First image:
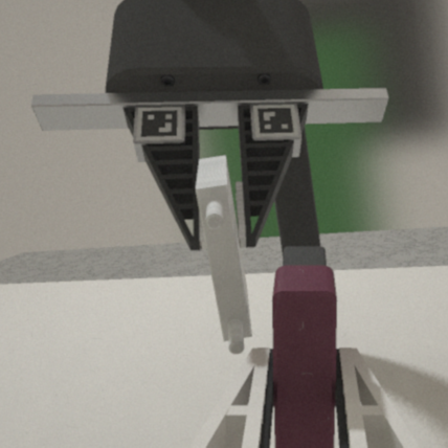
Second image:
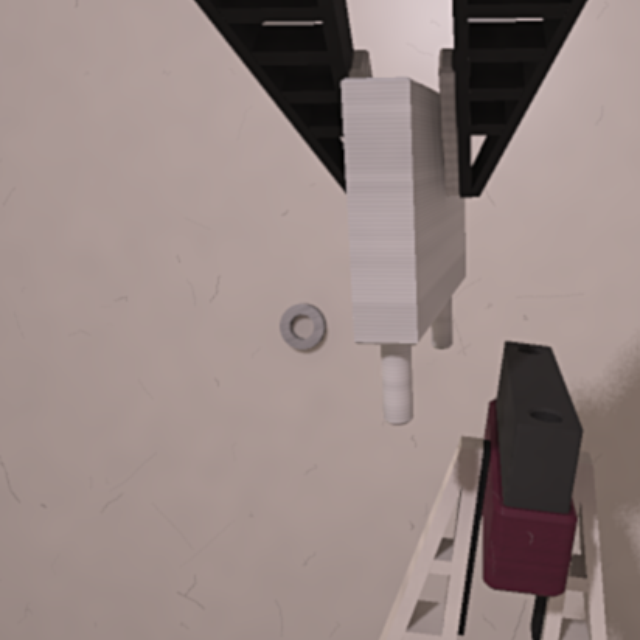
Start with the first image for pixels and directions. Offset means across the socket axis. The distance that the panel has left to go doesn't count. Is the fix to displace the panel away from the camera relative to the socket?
Yes
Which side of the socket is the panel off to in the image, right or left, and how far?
Left, 22 mm
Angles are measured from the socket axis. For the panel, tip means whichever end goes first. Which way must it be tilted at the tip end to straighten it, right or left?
left
